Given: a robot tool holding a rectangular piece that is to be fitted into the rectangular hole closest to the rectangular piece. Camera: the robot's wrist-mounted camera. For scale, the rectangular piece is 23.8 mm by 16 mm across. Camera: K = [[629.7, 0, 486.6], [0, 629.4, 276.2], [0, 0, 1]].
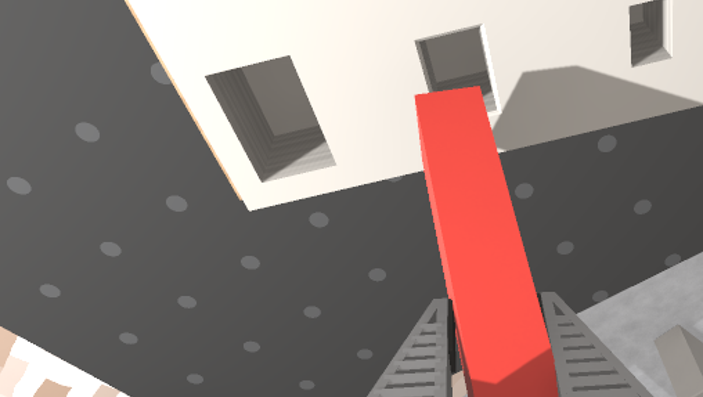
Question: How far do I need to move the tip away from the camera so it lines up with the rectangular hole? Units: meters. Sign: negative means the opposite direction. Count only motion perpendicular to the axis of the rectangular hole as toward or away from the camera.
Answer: -0.0046
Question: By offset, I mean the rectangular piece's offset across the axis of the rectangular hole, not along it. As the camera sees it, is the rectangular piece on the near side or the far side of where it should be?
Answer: the far side
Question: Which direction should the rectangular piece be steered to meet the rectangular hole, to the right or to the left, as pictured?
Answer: It should be steered to the right.
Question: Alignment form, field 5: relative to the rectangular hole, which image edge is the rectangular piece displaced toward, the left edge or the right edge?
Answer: Left edge
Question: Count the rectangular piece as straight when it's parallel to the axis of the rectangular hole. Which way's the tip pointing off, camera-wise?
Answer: Toward the camera.
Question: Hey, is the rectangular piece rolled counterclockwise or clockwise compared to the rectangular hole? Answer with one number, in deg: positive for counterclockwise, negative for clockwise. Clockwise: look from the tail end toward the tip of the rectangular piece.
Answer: -9
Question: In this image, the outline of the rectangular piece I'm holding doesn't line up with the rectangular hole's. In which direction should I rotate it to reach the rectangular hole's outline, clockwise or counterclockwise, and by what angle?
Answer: Counterclockwise, 9°.
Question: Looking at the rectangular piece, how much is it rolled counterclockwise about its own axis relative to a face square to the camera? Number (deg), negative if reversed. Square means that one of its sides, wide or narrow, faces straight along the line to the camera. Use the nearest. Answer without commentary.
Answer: -7
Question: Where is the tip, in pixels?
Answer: x=449, y=125
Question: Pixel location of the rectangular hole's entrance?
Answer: x=460, y=78
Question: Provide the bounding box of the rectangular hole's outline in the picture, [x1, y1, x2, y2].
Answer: [418, 27, 497, 124]
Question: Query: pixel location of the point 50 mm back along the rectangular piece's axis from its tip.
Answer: x=487, y=293
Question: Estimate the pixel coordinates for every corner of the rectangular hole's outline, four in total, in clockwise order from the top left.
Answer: x=418, y=42, x=480, y=27, x=497, y=111, x=441, y=124
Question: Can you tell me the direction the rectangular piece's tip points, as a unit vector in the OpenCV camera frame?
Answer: [-0.20, -0.85, 0.49]
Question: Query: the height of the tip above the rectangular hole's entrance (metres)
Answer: 0.0157 m
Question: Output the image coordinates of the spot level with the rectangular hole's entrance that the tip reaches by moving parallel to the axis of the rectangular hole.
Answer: x=445, y=97
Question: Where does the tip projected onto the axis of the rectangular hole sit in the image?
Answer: x=465, y=106
